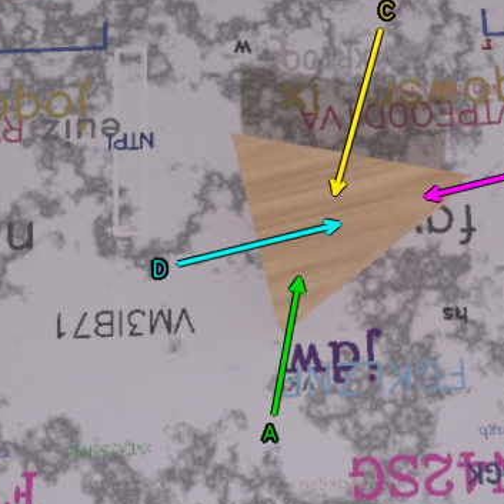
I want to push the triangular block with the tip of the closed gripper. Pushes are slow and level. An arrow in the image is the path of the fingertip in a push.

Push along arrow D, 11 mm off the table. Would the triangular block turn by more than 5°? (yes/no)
no
